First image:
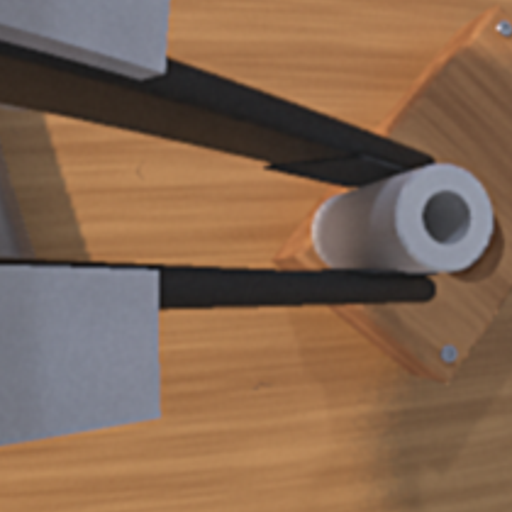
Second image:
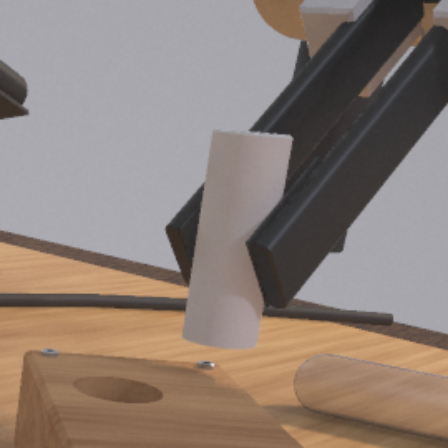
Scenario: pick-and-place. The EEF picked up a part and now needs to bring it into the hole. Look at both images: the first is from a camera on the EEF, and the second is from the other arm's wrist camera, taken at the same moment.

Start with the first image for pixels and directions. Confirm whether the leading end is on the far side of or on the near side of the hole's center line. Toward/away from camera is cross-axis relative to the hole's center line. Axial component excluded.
near side

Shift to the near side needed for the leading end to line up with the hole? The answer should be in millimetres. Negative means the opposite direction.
-34

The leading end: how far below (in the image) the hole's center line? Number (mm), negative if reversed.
-7

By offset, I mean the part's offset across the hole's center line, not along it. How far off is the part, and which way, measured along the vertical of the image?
7 mm toward the top

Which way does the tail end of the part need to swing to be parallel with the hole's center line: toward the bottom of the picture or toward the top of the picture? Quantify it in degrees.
up, 1°

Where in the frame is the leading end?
[350, 232]

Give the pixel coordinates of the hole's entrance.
[469, 242]

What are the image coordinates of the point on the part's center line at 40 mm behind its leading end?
[426, 220]

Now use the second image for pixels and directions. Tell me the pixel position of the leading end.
[219, 340]

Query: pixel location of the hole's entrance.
[118, 389]

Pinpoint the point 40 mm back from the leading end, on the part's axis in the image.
[246, 168]

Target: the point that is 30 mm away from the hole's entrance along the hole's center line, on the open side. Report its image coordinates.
[138, 254]

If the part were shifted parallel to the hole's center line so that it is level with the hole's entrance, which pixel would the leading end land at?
[213, 372]

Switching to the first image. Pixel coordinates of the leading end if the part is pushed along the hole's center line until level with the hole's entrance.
[338, 235]

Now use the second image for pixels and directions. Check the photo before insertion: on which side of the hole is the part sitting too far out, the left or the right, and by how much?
The right, 21 mm

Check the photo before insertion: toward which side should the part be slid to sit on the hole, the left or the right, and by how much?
The left, 21 mm

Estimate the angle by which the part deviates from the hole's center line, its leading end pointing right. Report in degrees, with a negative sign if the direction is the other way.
1
